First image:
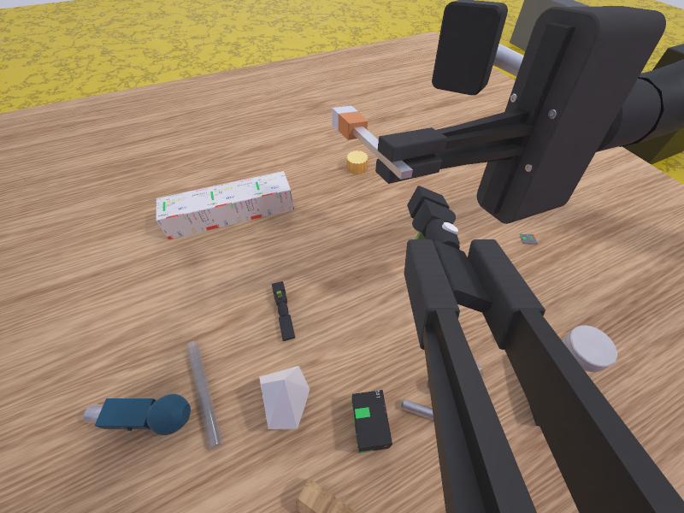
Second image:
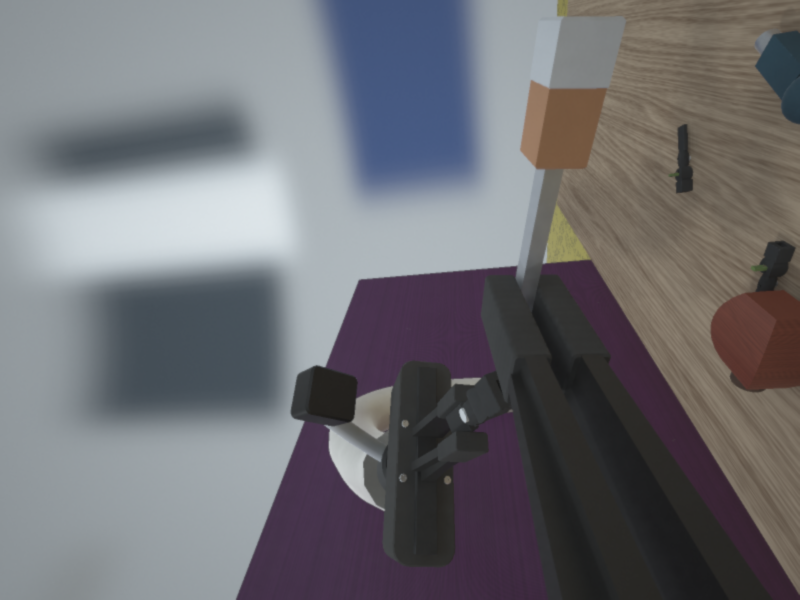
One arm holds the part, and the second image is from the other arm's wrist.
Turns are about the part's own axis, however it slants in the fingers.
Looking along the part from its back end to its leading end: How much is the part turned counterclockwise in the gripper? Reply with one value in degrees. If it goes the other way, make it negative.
-23.1
